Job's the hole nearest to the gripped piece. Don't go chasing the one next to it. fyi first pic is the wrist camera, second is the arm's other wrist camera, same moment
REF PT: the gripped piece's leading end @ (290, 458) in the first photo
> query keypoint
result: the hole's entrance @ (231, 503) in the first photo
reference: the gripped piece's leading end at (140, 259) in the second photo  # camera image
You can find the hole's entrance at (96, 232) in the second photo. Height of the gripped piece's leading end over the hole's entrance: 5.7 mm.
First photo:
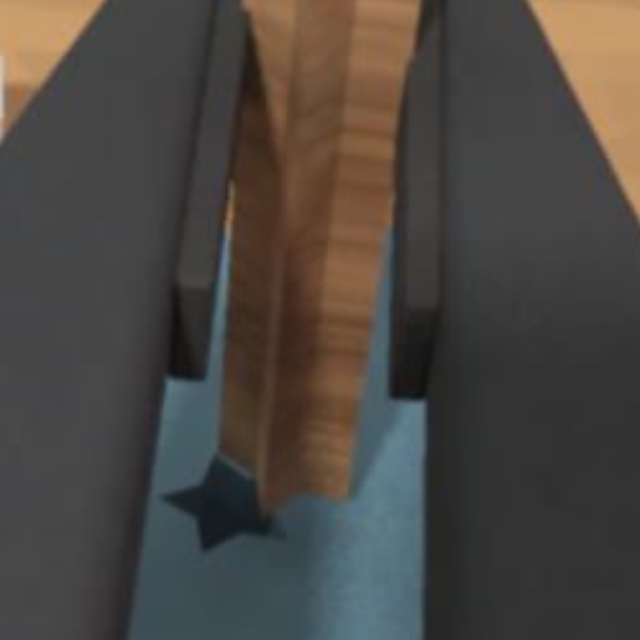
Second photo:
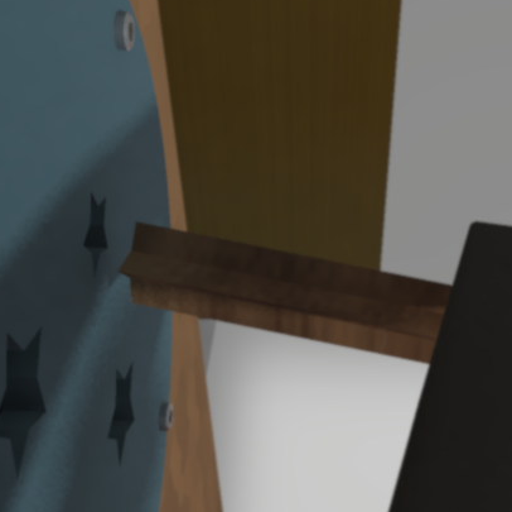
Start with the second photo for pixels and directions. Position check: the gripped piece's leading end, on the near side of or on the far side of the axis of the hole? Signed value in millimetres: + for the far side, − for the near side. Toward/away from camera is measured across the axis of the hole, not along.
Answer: 3.5
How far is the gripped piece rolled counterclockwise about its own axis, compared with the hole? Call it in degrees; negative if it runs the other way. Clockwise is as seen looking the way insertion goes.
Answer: 0
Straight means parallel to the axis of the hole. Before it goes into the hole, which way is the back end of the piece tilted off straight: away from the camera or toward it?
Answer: The back end is tilted 14° toward the camera.
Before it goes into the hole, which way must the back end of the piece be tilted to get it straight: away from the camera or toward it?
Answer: The back end must be tilted 14° away from the camera.
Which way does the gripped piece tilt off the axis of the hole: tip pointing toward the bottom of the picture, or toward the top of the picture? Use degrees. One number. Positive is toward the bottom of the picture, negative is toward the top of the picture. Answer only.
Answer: -8
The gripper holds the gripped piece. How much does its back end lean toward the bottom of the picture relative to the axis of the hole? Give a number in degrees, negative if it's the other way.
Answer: 8
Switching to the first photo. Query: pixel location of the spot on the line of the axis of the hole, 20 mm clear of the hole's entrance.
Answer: (248, 340)
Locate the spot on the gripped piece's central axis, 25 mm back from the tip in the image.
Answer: (306, 301)
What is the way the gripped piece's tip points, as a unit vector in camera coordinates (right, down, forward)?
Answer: [-0.10, 0.72, 0.69]
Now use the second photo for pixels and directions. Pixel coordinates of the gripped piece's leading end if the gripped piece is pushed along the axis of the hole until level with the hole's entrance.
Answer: (102, 257)
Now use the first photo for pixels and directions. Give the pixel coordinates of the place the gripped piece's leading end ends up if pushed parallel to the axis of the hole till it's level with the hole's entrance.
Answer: (284, 503)
